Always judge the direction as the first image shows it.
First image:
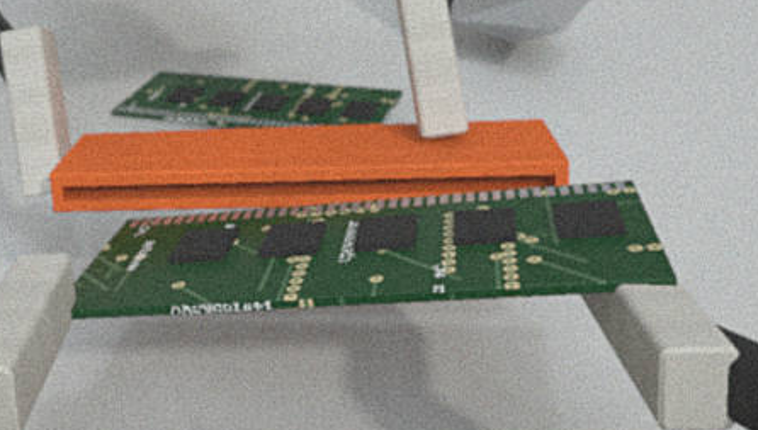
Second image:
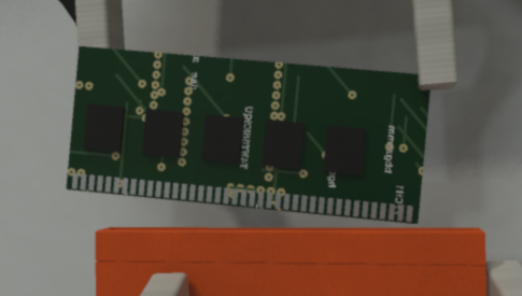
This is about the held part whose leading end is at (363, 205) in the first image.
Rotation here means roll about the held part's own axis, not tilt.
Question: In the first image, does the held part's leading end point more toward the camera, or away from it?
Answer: away

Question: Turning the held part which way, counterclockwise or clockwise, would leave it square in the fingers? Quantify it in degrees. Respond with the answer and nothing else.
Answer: clockwise, 6°

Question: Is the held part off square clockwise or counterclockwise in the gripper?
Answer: counterclockwise
